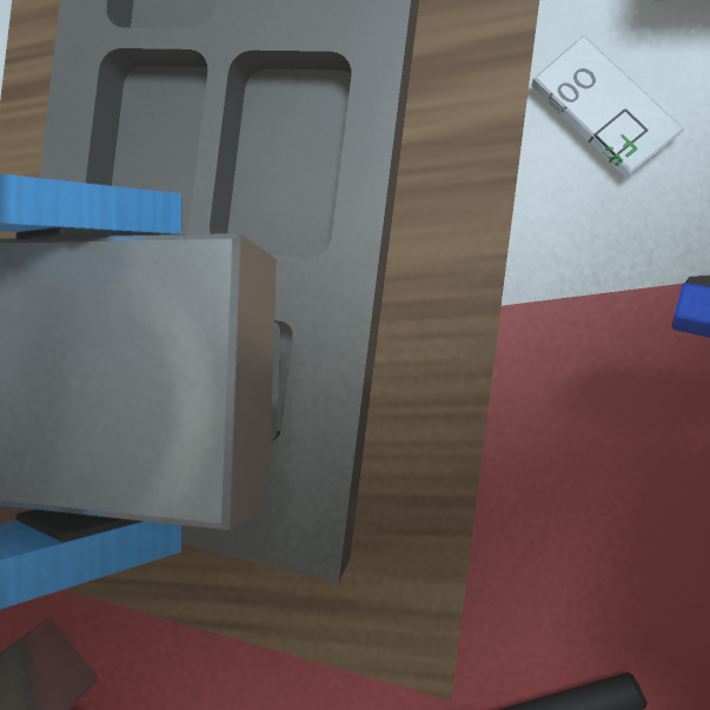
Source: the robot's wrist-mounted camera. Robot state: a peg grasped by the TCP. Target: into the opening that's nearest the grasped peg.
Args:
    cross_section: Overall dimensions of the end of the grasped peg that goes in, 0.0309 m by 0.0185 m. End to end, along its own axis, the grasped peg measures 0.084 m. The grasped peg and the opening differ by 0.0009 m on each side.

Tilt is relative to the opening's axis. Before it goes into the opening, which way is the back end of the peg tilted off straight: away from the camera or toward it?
The back end is tilted 3° toward the camera.
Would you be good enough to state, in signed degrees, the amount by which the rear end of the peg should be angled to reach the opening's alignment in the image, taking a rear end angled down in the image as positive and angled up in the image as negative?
+5°
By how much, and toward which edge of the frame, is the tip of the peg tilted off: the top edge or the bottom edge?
5° toward the bottom edge
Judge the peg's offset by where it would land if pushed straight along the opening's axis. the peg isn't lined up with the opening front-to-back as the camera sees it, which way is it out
forward, toward the camera
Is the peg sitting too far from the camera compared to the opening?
No
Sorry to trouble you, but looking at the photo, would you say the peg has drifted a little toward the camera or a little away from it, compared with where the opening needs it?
toward
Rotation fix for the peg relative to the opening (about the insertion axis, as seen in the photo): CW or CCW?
CW
